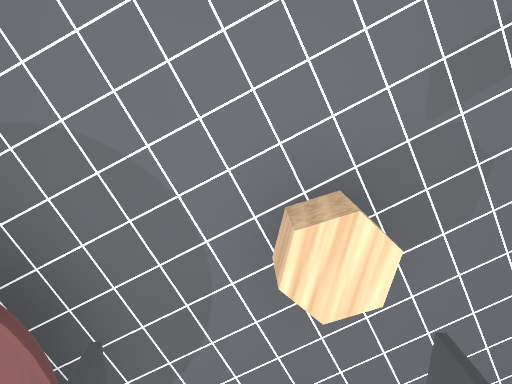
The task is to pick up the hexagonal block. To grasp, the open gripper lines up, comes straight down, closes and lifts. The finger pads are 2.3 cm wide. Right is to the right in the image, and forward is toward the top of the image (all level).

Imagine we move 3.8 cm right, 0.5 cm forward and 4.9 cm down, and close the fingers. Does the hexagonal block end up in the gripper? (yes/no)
yes
